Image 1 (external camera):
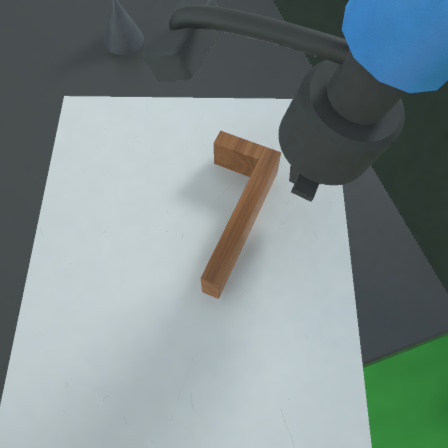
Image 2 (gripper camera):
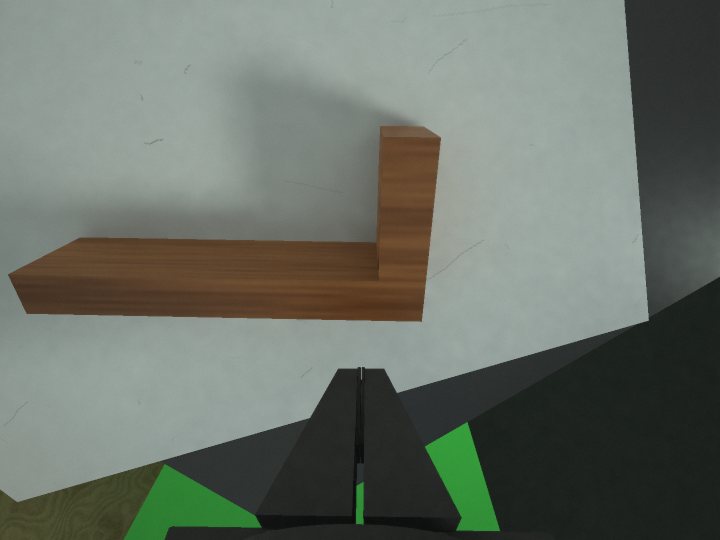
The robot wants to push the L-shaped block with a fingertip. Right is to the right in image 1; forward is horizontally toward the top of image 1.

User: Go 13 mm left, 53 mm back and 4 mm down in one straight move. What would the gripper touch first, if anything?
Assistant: Nothing
